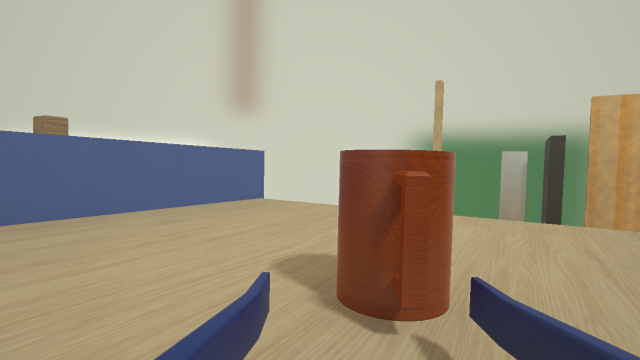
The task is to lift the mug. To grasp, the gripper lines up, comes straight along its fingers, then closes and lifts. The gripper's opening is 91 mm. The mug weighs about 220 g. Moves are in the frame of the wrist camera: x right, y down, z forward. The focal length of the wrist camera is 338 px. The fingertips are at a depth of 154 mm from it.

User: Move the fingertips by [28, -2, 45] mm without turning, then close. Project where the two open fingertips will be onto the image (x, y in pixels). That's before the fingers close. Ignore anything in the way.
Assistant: [328, 263] and [483, 267]

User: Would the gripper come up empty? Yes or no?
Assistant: No

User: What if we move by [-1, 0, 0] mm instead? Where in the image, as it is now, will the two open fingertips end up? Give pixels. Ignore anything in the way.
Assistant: [266, 292] and [467, 297]

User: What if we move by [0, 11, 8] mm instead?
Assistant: [272, 309] and [462, 314]
